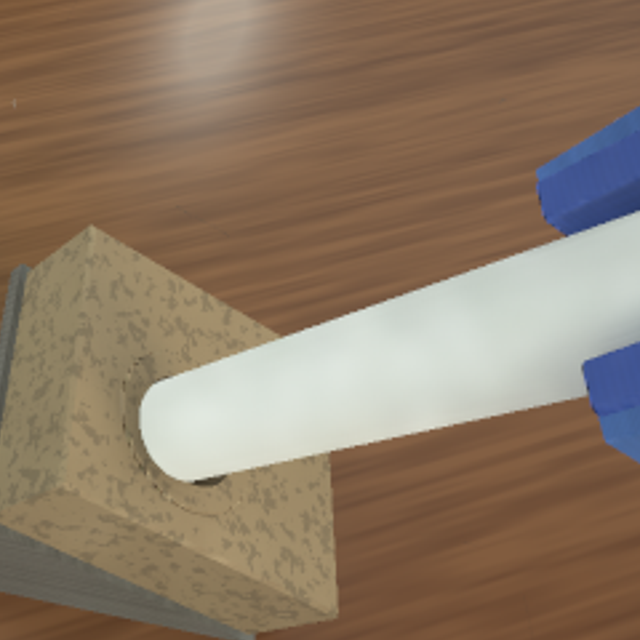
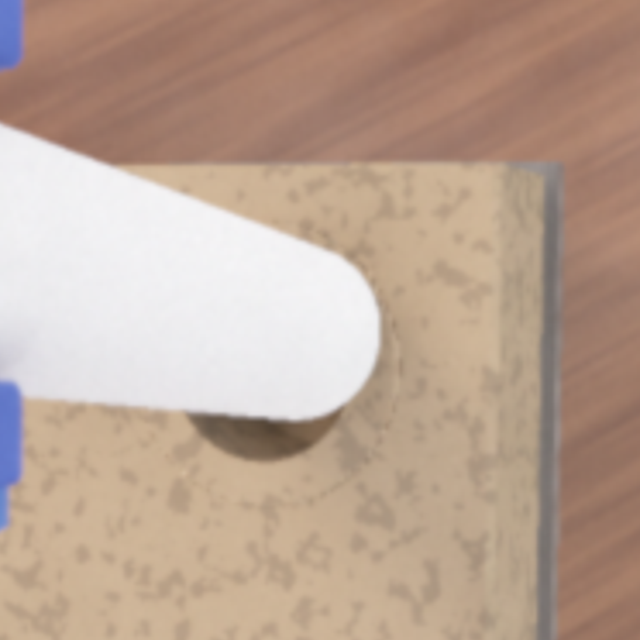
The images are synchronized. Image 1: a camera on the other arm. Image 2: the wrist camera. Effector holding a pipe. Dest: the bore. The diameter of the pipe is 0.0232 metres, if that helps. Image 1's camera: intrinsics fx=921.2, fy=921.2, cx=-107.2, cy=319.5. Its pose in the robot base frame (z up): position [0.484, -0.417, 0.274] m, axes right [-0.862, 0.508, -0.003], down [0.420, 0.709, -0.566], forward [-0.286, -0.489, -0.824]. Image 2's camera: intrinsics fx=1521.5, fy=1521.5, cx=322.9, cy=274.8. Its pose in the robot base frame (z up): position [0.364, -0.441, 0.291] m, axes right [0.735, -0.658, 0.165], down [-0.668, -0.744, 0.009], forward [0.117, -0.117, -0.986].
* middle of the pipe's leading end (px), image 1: (179, 429)
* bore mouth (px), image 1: (190, 429)
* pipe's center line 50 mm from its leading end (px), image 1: (379, 372)
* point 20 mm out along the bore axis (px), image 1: (257, 400)
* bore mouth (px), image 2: (260, 364)
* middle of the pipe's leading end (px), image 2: (297, 332)
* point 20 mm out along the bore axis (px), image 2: (199, 372)
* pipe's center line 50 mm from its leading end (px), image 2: (123, 292)
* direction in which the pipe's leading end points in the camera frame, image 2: [0.35, 0.12, 0.93]
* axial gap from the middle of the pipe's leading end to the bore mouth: 4 mm
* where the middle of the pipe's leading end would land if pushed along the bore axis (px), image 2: (308, 331)
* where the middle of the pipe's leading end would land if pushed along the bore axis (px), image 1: (166, 435)

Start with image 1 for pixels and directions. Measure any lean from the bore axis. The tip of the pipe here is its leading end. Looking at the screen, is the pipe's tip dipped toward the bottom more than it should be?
No

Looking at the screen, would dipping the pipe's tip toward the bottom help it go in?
Yes

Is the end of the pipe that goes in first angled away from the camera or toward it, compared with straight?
away

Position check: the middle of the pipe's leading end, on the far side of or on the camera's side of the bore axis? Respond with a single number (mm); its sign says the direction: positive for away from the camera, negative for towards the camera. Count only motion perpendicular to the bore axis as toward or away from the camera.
-8
